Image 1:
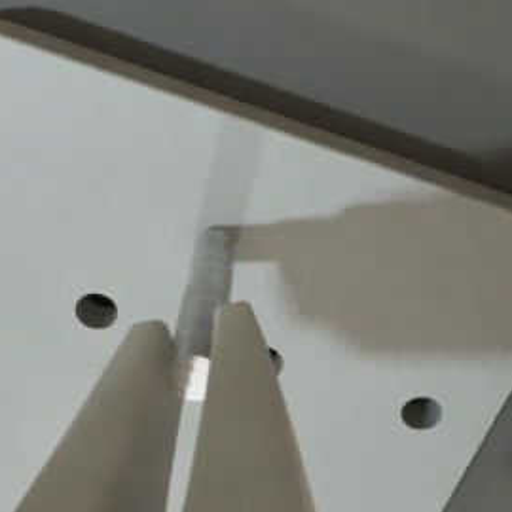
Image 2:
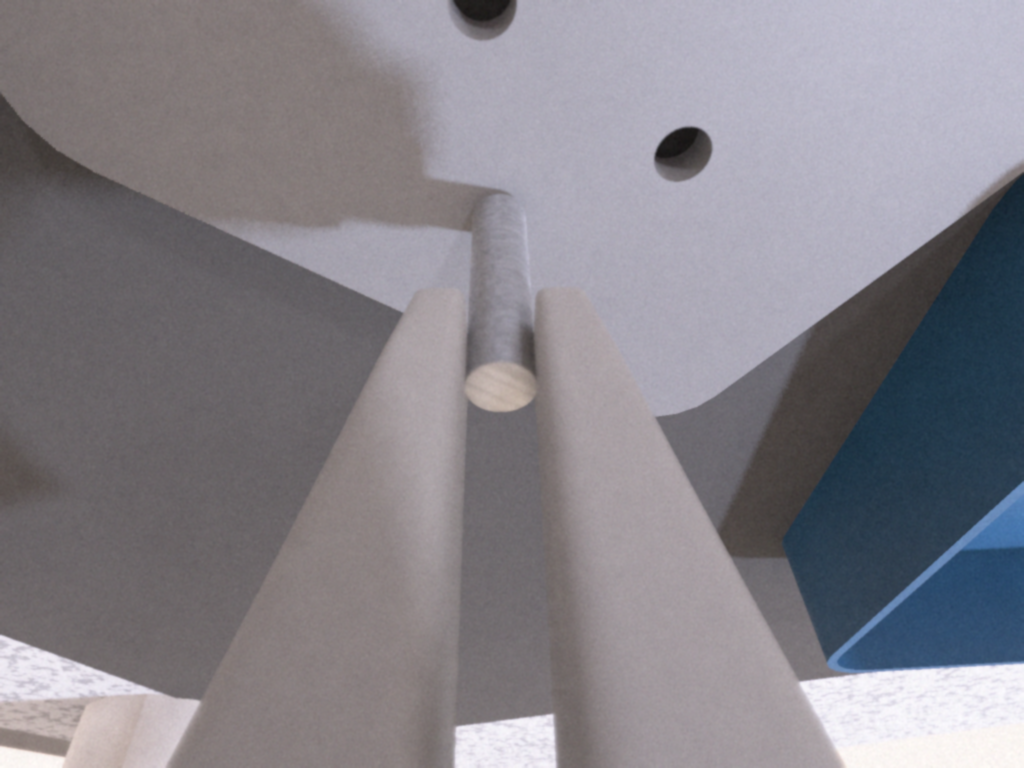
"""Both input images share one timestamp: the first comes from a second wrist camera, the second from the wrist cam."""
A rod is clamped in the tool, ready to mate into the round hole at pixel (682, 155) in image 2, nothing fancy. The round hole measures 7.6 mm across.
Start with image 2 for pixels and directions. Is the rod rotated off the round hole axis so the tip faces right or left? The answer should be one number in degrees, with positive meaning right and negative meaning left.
1
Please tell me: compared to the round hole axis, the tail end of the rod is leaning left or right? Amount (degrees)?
Left, 1°
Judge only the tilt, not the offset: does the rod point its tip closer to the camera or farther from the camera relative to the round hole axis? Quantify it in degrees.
Farther, 1°
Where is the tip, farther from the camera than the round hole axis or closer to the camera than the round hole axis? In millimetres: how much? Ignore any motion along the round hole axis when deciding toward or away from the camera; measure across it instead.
Farther, 0.1 mm
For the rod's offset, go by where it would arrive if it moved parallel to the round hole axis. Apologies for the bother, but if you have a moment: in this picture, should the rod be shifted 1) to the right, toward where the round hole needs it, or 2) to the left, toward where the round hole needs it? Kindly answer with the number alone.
1
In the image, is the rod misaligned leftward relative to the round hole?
Yes
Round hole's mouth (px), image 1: [96, 311]
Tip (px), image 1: [214, 248]
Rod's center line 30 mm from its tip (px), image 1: [195, 367]
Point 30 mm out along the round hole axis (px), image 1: [45, 437]
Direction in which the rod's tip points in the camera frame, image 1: [0.00, -0.36, 0.93]
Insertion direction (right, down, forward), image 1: [0.02, -0.35, 0.93]
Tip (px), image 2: [499, 218]
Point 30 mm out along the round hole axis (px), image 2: [756, 302]
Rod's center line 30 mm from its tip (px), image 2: [500, 372]
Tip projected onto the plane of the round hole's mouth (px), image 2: [498, 213]
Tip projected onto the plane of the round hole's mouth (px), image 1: [214, 244]
